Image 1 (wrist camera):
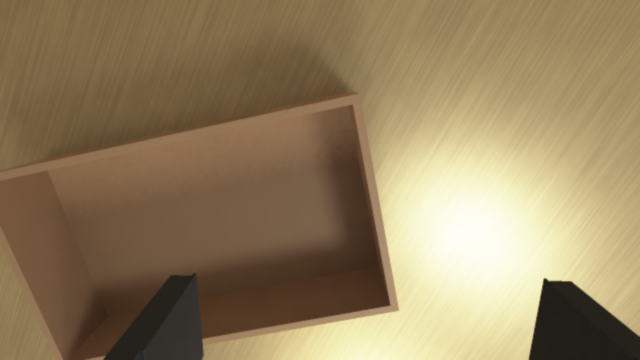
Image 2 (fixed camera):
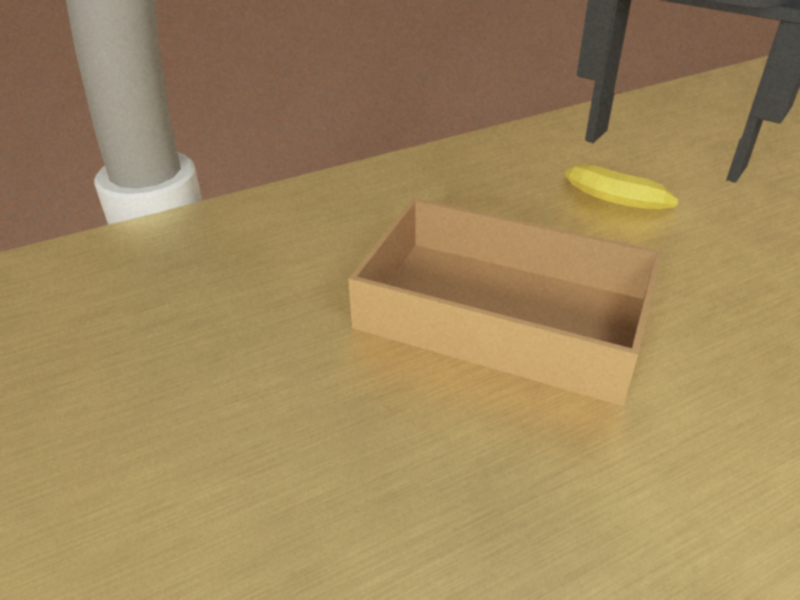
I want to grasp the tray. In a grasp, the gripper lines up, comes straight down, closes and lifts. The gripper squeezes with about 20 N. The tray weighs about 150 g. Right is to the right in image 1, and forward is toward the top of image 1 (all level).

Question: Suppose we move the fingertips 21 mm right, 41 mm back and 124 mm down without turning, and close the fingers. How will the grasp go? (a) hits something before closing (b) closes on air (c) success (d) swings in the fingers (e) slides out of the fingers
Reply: c

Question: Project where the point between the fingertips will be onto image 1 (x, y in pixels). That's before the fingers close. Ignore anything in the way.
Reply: [377, 246]

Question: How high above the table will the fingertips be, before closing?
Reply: 16 mm
